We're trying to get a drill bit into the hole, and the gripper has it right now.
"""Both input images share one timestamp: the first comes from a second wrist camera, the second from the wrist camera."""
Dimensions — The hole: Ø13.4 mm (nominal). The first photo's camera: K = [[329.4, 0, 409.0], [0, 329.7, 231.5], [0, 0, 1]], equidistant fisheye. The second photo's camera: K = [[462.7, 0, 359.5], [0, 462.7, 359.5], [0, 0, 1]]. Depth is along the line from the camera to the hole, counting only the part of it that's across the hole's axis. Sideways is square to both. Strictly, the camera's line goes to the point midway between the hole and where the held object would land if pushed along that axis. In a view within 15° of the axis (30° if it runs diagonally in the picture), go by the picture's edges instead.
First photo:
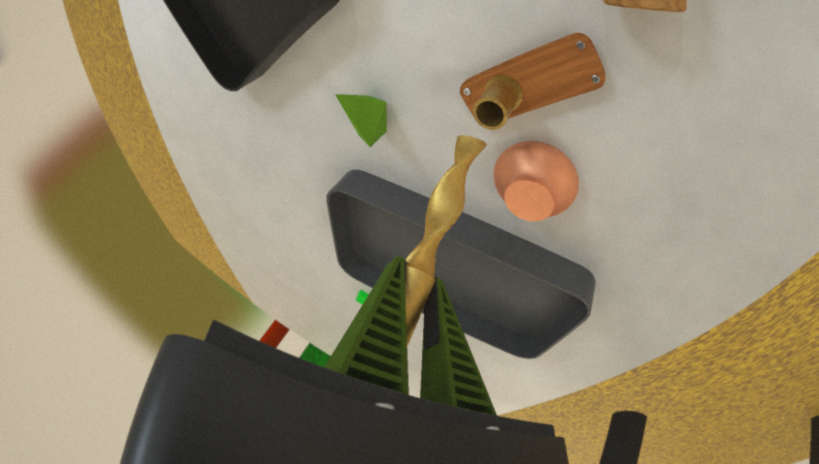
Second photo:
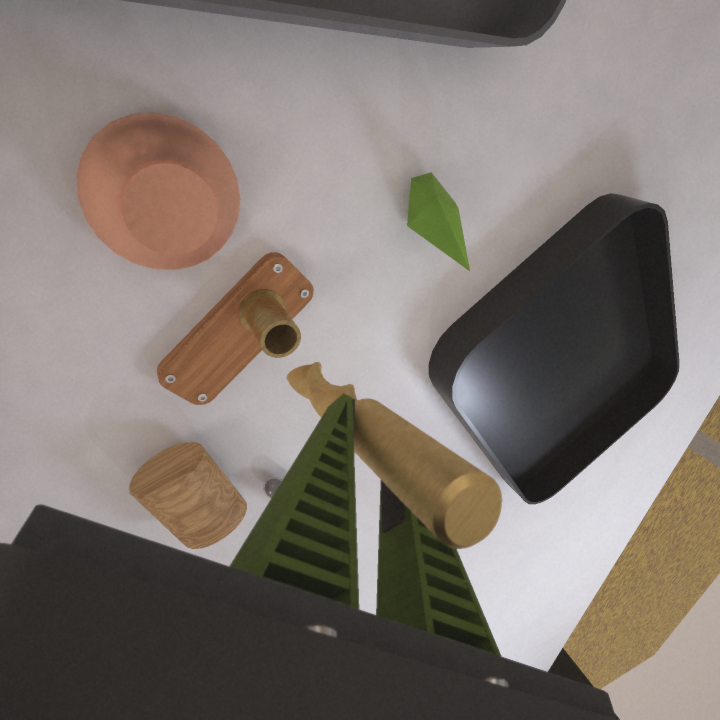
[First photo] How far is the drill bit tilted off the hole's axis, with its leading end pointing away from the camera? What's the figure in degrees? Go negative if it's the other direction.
-18
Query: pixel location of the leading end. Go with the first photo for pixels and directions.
x=471, y=141
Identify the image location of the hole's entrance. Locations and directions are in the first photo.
x=489, y=114
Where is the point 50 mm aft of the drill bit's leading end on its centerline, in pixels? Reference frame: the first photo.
x=426, y=253
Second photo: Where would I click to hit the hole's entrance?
x=281, y=339
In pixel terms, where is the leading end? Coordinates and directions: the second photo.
x=303, y=373
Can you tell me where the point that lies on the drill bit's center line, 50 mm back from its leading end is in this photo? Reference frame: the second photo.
x=353, y=414
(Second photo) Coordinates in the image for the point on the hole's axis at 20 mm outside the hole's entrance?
x=297, y=364
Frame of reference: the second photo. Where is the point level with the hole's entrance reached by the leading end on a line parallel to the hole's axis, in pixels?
x=281, y=339
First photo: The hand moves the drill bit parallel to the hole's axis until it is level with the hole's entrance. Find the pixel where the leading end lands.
x=489, y=114
